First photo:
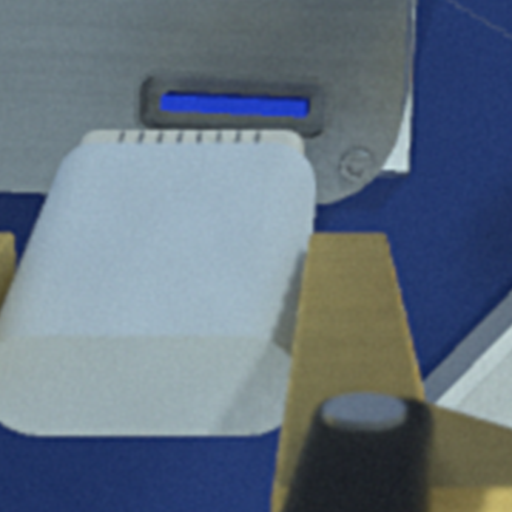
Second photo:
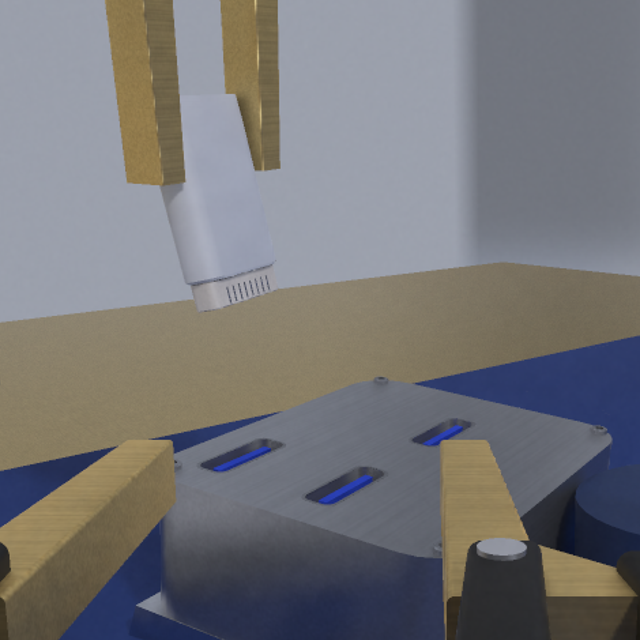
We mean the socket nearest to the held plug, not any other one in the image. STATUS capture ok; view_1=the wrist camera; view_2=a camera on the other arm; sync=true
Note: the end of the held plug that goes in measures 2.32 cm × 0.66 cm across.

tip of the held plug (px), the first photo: [193, 158]
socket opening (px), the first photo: [232, 107]
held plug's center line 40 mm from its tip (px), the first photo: [145, 362]
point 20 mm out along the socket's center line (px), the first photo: [208, 127]
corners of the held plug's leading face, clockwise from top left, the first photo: [79, 129], [303, 129], [304, 186], [84, 186]
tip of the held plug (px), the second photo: [239, 300]
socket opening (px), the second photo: [242, 454]
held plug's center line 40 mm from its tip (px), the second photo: [193, 116]
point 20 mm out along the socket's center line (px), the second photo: [244, 372]
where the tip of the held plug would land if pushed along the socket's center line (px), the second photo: [237, 454]
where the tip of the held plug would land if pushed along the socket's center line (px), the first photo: [239, 115]
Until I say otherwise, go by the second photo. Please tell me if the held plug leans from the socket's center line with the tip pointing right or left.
right
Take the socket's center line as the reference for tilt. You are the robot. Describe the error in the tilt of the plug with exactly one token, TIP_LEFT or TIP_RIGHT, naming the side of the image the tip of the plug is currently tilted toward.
TIP_RIGHT
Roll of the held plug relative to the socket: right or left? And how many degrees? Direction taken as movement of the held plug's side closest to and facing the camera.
right, 2°
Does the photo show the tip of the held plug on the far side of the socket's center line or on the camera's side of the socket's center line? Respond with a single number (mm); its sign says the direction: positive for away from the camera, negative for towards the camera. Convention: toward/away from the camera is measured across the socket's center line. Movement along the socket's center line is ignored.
0
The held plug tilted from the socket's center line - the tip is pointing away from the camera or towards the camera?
towards
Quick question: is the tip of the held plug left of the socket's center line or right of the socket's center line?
left
